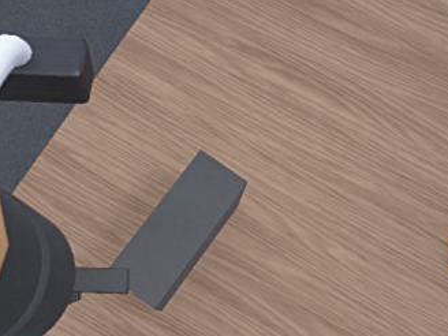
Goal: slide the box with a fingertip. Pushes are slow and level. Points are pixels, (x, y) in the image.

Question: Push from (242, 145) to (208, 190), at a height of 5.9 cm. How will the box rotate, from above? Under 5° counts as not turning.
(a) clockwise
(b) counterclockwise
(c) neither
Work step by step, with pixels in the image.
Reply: In the image, it goes mostly down.
The center of mass is at (179, 235).
The push's line passes through the center of mass.
Pushing down, through the center of mass, slides it with almost no turn.
Answer: c
